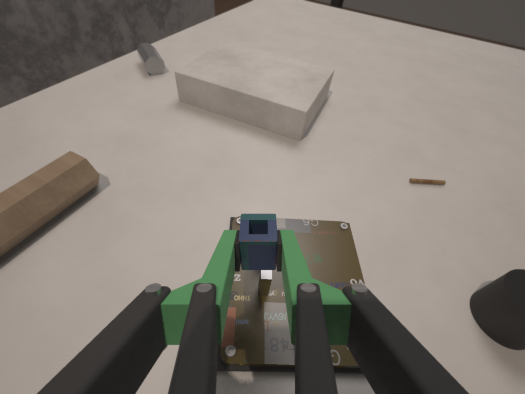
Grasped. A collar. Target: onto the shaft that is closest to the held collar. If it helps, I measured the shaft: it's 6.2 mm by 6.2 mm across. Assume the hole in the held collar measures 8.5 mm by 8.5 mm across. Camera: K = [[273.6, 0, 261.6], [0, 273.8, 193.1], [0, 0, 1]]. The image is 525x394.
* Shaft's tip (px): (266, 273)
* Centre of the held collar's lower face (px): (258, 256)
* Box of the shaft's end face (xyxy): [260, 268, 272, 279]
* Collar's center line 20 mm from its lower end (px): (258, 229)
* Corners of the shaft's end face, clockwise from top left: (260, 268), (271, 268), (272, 279), (260, 278)
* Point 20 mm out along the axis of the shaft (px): (270, 256)
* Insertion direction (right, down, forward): [-0.08, 0.66, 0.74]
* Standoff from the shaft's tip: 0.020 m
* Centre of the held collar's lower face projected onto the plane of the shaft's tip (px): (256, 273)
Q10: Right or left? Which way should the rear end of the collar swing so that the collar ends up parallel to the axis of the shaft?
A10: Right
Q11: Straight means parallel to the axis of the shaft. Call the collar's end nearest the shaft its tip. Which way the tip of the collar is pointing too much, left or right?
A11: It points too much to the right.
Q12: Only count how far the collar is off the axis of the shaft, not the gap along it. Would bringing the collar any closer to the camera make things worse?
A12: Yes
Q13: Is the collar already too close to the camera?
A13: Yes
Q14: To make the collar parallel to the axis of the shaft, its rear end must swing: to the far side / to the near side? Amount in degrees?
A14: Near side, 6.2 degrees
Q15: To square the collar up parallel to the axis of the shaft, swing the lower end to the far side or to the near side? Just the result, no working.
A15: Far side
